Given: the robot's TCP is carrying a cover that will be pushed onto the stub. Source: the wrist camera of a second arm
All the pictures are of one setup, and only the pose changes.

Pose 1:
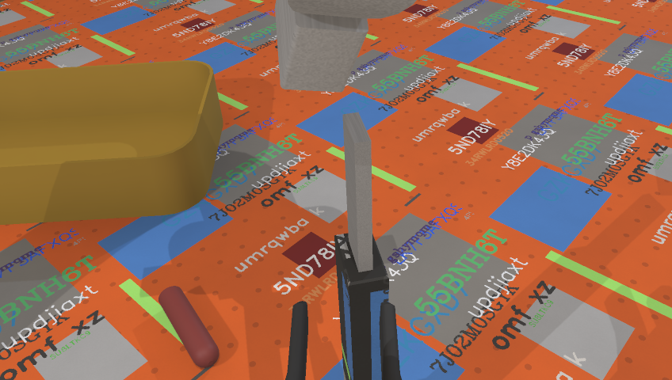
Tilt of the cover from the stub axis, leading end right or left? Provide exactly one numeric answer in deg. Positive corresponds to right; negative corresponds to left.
-15
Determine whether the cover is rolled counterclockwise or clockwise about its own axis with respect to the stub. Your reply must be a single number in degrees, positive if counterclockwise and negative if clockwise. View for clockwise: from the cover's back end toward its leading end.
-3

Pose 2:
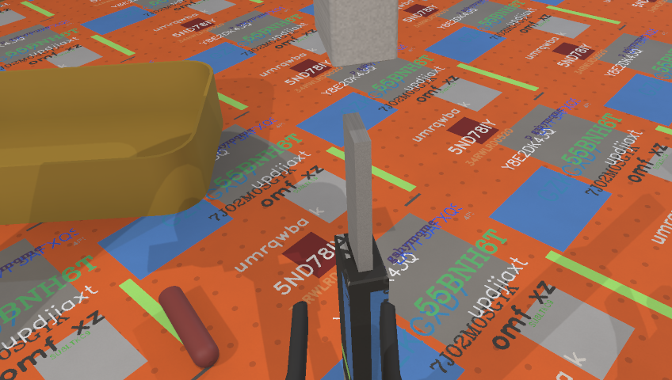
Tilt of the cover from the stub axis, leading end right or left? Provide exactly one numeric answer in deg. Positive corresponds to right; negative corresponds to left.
0
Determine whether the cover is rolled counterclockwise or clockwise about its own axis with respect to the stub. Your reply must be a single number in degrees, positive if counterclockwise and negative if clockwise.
0

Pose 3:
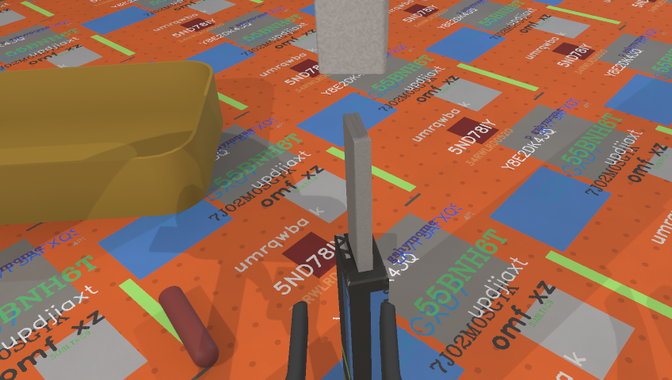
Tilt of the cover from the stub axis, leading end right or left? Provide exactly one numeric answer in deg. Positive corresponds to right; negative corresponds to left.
0
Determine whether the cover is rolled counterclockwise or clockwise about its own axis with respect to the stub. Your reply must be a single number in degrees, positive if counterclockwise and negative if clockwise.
-17

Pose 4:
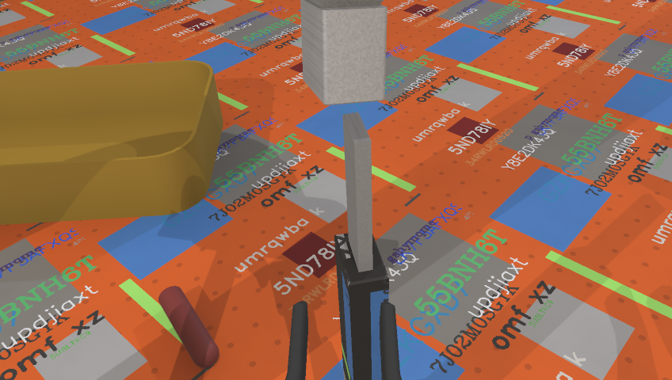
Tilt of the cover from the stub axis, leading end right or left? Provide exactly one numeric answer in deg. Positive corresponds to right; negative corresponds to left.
-2
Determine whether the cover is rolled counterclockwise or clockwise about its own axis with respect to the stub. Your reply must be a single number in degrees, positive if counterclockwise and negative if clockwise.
4

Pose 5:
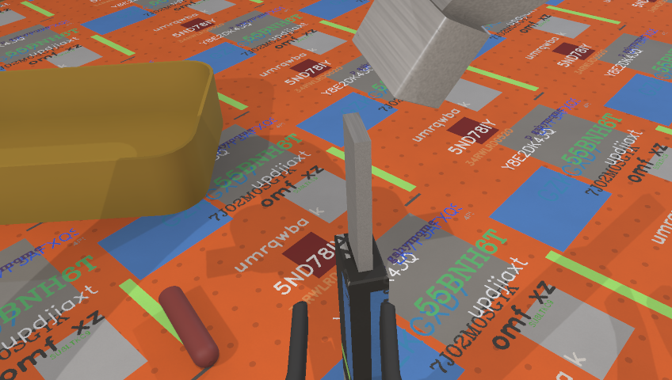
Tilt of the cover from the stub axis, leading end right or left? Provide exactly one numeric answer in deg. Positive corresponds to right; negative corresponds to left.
-30
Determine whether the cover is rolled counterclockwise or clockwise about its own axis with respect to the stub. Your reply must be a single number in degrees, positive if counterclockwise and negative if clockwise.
14

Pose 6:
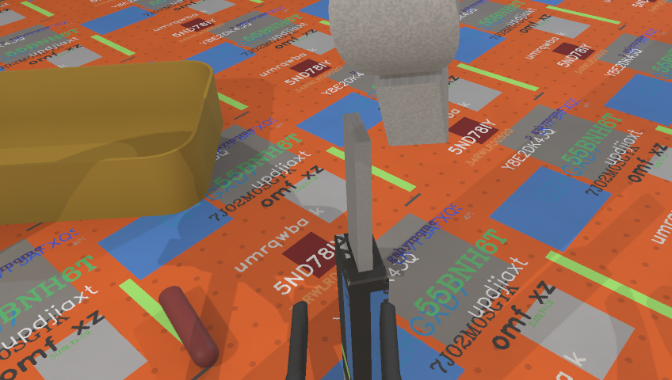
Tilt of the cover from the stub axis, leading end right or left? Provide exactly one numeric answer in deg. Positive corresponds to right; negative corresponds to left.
9
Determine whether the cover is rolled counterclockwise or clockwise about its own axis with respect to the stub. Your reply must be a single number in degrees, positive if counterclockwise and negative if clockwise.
-20

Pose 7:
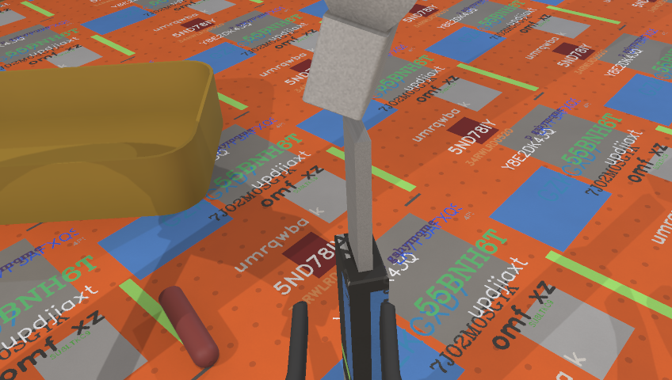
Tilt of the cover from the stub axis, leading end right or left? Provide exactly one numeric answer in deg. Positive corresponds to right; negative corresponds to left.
-17
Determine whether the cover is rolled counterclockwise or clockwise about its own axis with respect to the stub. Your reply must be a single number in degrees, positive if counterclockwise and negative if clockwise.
-26
